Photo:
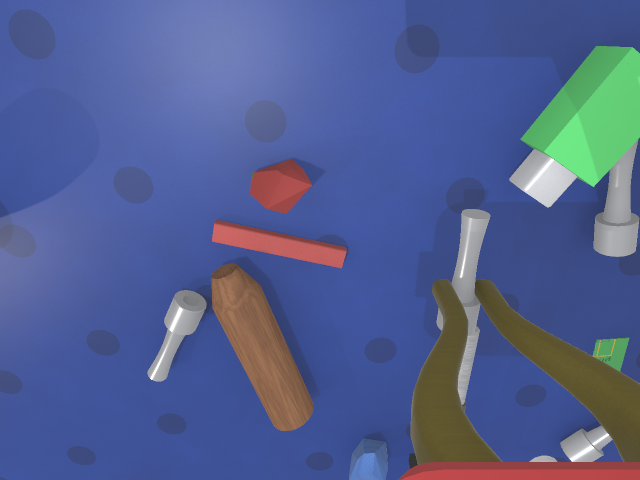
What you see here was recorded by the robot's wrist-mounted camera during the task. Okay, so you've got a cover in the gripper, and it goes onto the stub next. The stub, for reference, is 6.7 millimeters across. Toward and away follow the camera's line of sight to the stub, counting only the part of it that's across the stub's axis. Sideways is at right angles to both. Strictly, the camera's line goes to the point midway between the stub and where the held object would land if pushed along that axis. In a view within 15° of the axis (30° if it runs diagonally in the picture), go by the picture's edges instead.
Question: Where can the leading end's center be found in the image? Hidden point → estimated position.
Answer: x=455, y=325
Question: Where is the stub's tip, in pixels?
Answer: x=470, y=327
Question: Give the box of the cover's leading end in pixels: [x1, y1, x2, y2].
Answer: [436, 315, 475, 337]
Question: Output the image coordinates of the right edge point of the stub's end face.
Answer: x=478, y=329
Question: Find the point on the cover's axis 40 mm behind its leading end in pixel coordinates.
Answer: x=472, y=231
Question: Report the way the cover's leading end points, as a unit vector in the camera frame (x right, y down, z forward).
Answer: [-0.01, 0.90, 0.43]
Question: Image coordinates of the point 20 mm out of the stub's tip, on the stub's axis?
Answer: x=479, y=283
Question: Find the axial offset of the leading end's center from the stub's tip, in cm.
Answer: 0.13 cm
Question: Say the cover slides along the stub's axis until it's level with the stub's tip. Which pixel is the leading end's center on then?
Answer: x=455, y=328
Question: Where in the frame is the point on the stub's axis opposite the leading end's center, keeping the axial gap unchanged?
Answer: x=471, y=324
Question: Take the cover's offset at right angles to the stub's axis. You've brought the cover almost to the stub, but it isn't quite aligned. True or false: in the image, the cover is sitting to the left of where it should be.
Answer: True
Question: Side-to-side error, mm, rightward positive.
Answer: -5.6 mm
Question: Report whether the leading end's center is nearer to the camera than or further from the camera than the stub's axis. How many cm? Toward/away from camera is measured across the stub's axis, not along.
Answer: nearer, 0.31 cm
